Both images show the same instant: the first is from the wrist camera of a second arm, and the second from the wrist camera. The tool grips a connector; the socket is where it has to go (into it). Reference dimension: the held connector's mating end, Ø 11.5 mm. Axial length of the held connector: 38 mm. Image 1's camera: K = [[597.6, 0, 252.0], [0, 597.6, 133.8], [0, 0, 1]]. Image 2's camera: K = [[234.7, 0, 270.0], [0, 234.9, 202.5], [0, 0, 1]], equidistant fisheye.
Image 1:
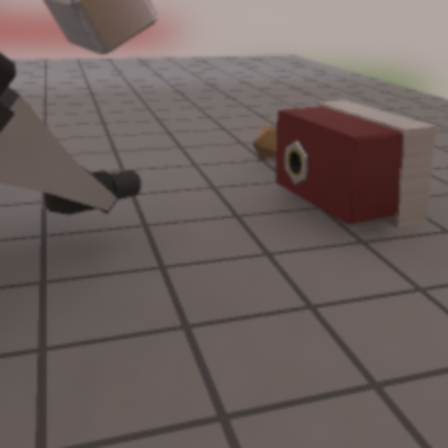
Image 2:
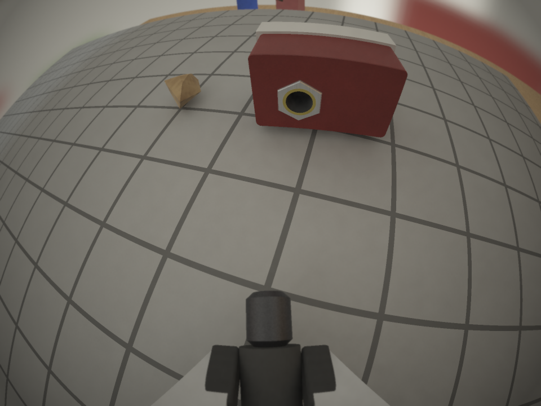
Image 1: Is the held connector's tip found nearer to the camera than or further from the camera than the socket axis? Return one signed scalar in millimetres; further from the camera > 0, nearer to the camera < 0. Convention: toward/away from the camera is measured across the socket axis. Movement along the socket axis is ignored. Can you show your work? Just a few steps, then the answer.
Image 1: tip at (137, 182), socket at (295, 162)
Image 2: tip at (267, 292), socket at (299, 102)
Let g be the gap along the axis, d the offset away from image 1's camera, and s the offset downward in image 1
s ≈ -0.8 mm
In image 1 it looks 67.8 mm out along the axis: 0.86 g + 0.52 d = 67.8
In image 2 it looks -2.4 mm across the axis (right is positive): -0.93 d + 0.37 s = -2.4
Solving: g = 77.5 mm, d = 2.3 mm
Final answer: 2.3
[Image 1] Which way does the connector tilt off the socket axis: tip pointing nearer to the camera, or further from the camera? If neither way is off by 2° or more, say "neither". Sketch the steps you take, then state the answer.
If it were straight, the connector would be seen about 74° from end-on
It's seen about 65° from end-on
Its tail end leans 74 - 65 = 9° nearer to the camera, so its tip points further from the camera
Final answer: Further
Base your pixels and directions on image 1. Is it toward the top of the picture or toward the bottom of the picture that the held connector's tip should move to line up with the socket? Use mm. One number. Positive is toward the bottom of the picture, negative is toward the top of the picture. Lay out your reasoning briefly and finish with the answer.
Tip at (137, 182), socket at (295, 162)
Gap along the axis ≈ 77.7 mm
Pushed straight in, it lands at (292, 161)
Its miss has a component of 1.6 px toward the top of the picture
Scale that way ≈ 2.07 px/mm
Offset = 1.6 / 2.07 = 0.8 mm
Final answer: 0.8
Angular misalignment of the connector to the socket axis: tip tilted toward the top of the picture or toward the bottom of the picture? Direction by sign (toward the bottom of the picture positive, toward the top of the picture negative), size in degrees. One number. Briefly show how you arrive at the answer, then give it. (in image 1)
Tip at (137, 182)
30 mm back along its center line: (68, 195)
If it were straight, that would be at (65, 191)
The difference has a component of 4.4 px toward the bottom of the picture
At about 2.5 px/mm, that's 4.4 / 2.5 = 1.8 mm
Its tail end leans asin(1.8 / 30) = 3° that way, so its tip points toward the top of the picture
Final answer: -3
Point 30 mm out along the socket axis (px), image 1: (239, 170)
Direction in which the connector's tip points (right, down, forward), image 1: [0.79, -0.13, 0.60]
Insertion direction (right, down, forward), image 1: [0.88, -0.09, 0.46]
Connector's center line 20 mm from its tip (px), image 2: (270, 368)
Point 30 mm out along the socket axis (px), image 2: (294, 152)
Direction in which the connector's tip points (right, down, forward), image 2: [-0.03, -0.87, 0.50]
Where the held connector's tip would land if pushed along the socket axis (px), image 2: (293, 102)
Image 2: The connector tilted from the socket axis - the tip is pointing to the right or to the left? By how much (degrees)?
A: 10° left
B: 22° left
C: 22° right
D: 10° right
A
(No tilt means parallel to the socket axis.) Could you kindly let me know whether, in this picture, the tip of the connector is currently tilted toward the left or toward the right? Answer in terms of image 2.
The tip is tilted toward the left.
